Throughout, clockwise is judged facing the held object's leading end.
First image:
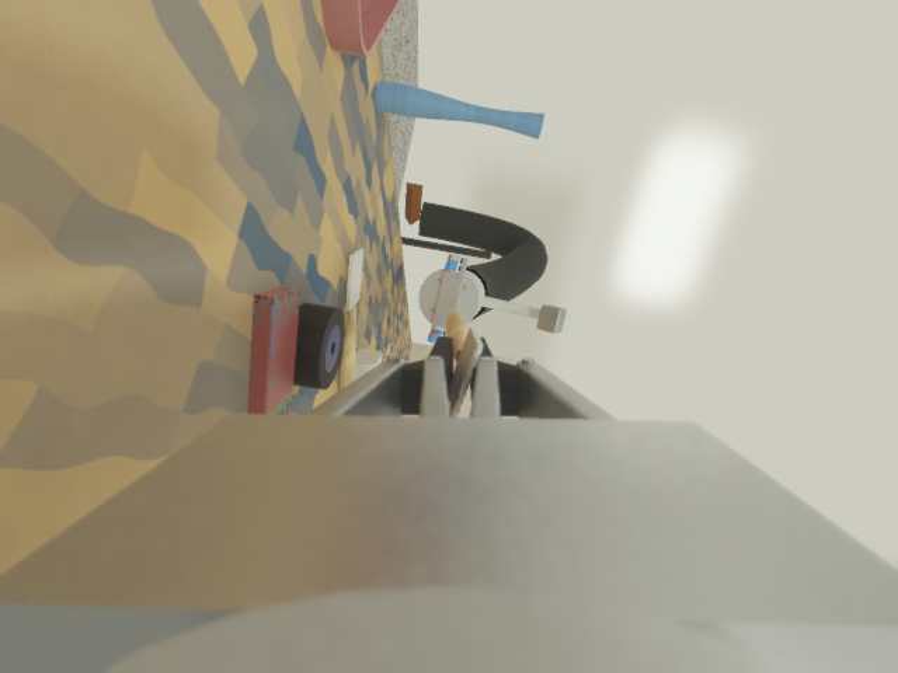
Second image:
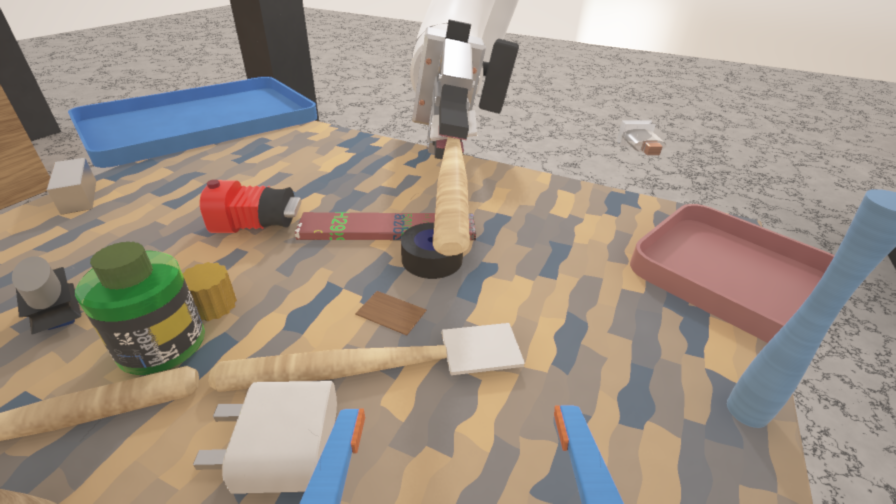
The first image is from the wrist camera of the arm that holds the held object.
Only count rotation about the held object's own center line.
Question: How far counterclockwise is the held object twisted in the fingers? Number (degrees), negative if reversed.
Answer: 18.6
